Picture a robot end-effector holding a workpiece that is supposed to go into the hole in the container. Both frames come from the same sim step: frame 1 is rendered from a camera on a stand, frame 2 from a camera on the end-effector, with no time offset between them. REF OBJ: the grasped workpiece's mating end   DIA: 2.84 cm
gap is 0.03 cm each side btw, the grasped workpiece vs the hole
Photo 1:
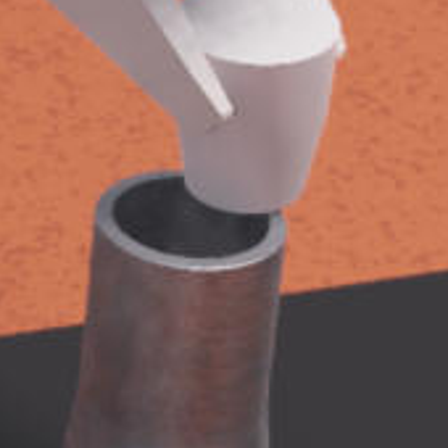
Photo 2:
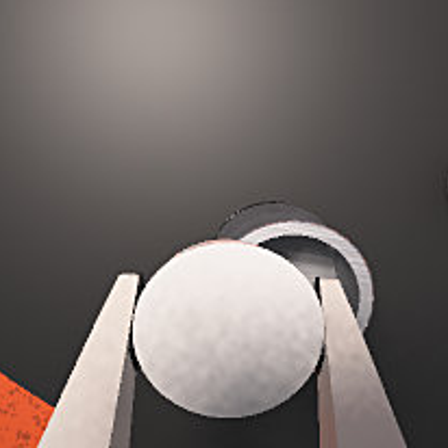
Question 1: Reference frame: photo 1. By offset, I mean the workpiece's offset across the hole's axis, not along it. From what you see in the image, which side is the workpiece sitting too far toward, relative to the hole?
The right
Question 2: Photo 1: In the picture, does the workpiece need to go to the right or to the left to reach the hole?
It needs to go to the left.
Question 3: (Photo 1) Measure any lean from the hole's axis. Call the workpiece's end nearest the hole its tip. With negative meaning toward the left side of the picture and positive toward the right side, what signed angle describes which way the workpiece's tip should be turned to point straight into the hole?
-2°
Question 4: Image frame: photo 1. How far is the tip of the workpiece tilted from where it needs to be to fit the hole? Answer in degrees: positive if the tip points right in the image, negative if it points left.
+2°
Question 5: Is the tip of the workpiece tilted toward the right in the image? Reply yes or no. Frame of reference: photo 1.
yes
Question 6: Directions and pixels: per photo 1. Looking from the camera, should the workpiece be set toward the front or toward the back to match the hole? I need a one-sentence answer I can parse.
It should be set toward the front.
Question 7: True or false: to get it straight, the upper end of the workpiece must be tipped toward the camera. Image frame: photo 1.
False
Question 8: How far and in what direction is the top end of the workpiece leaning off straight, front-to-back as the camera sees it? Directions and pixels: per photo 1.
3° toward the camera
